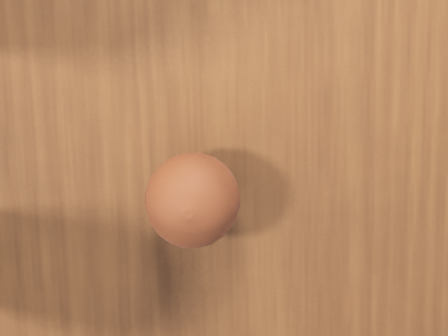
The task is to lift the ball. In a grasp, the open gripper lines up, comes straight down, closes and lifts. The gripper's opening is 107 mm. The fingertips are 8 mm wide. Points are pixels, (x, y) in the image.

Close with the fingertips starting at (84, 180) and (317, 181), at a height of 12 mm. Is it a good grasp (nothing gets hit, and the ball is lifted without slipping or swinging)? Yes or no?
Yes
